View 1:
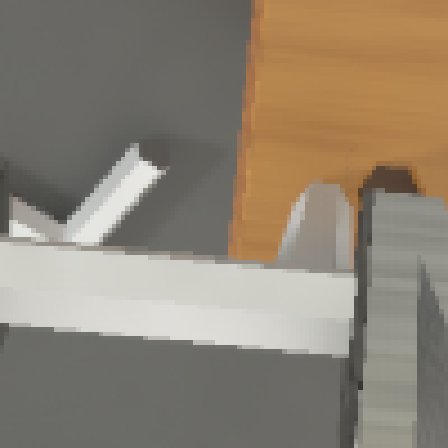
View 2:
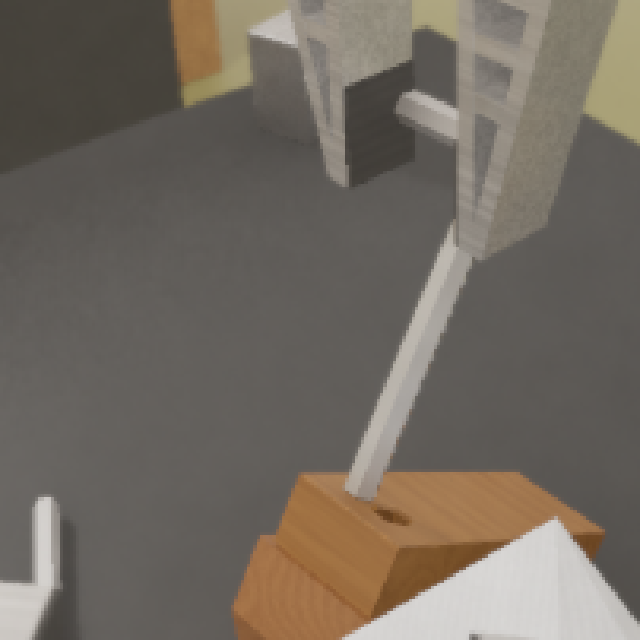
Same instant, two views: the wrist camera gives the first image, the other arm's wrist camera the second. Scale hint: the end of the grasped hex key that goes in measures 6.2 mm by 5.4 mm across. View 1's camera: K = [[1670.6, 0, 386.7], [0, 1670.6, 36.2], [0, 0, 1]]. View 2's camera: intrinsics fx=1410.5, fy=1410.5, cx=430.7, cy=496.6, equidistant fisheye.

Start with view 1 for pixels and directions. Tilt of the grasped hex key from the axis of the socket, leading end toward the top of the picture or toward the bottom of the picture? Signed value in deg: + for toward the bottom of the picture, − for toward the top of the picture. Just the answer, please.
+1
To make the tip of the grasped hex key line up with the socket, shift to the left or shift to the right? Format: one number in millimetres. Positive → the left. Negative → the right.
-7
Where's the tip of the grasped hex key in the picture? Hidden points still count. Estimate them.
(323, 207)
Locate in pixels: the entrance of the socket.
(389, 196)
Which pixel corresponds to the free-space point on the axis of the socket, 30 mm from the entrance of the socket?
(399, 233)
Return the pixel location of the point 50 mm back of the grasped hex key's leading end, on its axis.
(312, 276)
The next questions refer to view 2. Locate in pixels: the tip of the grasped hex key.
(358, 494)
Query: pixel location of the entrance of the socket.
(391, 514)
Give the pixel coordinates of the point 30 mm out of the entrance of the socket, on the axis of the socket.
(457, 359)
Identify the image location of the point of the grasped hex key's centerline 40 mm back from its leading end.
(444, 286)
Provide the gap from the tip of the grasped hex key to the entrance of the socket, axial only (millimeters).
0 mm
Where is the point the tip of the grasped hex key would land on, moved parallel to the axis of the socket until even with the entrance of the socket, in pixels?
(358, 495)
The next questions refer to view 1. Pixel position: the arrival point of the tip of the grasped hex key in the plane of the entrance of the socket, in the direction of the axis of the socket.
(323, 207)
